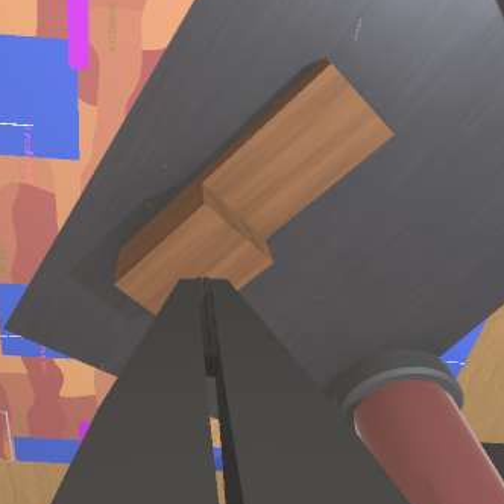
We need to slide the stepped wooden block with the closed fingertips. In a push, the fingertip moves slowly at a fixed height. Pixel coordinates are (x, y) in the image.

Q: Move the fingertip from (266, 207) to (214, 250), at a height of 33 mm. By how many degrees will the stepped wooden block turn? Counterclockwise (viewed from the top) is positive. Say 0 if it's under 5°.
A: 0
